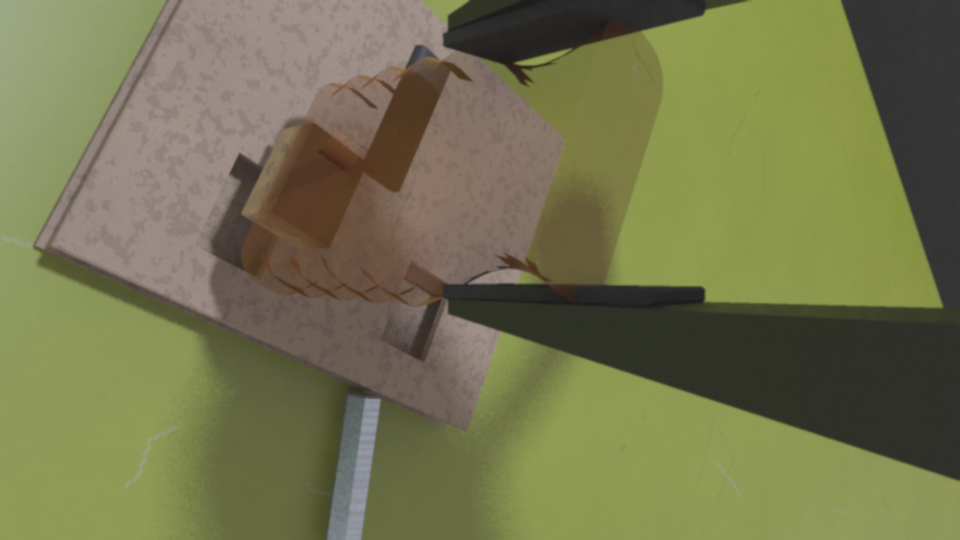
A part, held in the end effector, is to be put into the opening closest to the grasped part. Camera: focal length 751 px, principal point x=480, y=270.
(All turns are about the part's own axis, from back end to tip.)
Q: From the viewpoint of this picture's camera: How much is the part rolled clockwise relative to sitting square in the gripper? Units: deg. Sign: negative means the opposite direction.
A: 27
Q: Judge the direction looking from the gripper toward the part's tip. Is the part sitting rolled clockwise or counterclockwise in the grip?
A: Clockwise
